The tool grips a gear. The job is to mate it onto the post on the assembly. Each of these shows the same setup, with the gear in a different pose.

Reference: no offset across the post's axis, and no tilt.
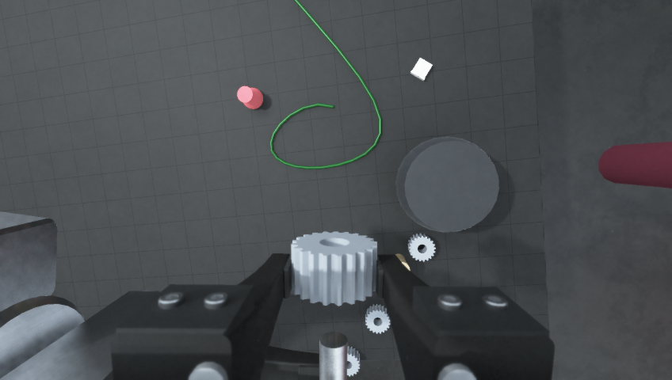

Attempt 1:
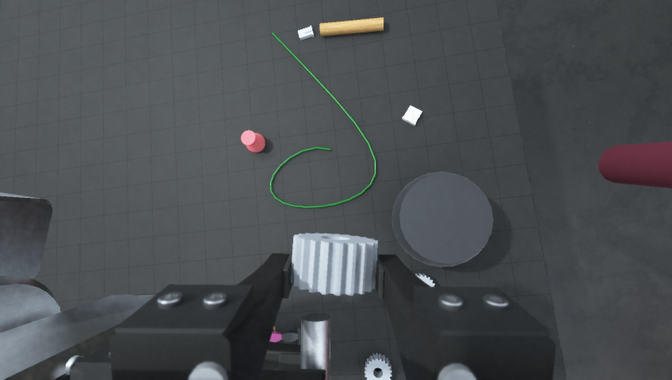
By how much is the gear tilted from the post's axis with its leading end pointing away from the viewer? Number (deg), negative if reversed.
3
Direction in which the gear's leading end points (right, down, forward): [-0.07, 1.00, -0.03]
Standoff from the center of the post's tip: 11.2 mm

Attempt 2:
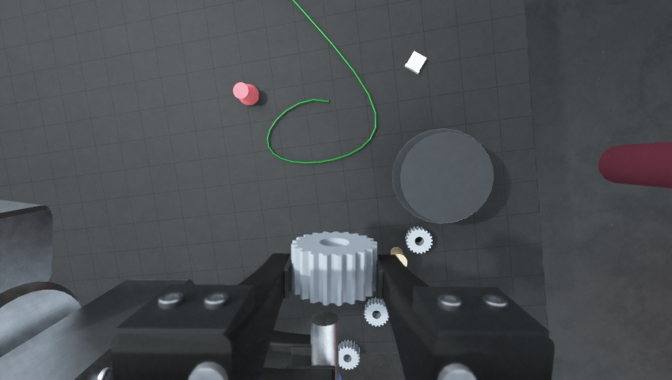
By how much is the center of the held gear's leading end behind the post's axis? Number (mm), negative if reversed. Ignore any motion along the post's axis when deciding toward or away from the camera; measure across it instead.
-2.9
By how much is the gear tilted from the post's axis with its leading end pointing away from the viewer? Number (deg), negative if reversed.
0
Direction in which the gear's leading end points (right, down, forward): [-0.01, 0.99, 0.13]
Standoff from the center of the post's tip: 13.6 mm

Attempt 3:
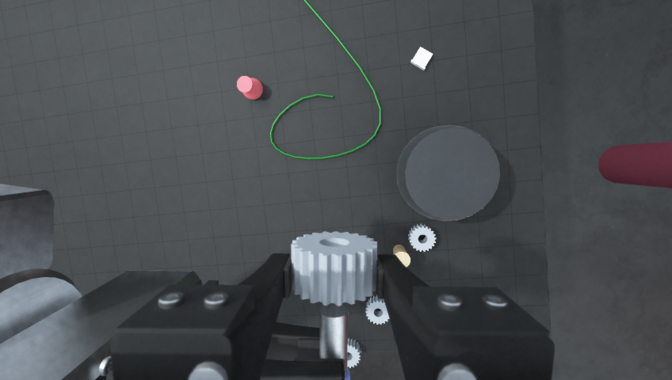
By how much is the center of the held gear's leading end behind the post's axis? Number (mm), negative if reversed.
0.0
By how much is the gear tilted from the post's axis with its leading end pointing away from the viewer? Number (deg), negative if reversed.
0
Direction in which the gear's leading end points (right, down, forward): [-0.01, 0.99, 0.13]
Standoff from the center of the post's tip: 9.0 mm

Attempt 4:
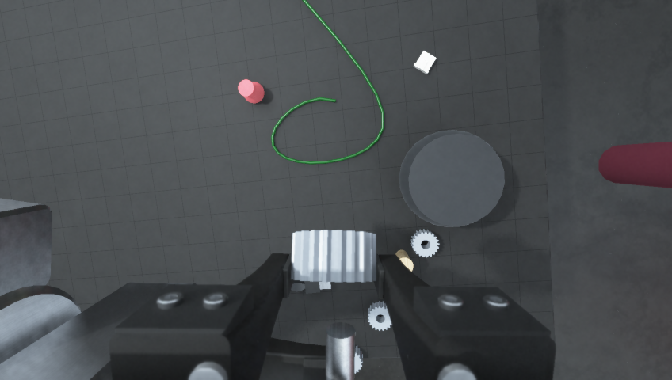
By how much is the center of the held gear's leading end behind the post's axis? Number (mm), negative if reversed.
2.9
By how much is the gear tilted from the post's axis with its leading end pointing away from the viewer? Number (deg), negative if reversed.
-20
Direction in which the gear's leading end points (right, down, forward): [-0.02, 0.98, -0.22]
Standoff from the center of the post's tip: 16.4 mm

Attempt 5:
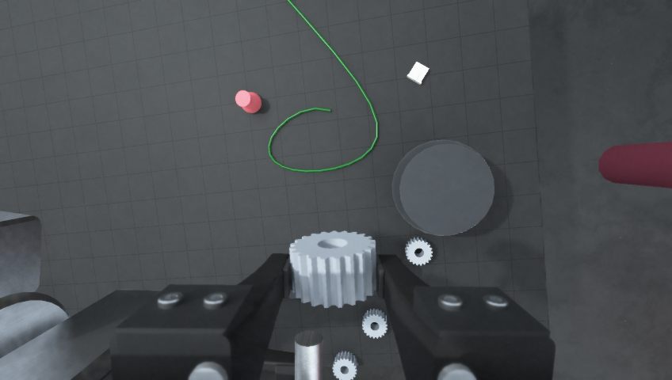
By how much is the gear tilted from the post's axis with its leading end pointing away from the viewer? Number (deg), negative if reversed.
3
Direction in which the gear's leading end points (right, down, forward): [0.05, 0.98, 0.16]
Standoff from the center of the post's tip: 19.0 mm

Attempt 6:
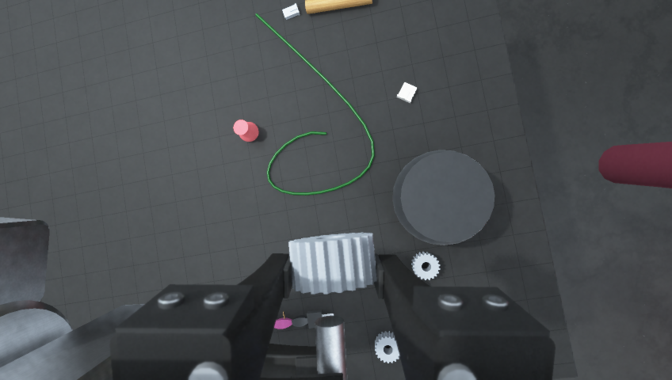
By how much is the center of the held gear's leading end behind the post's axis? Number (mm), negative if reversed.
1.1
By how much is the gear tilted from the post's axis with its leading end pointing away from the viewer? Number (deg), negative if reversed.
-3
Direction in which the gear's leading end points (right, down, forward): [0.10, 0.99, -0.06]
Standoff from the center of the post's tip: 12.5 mm
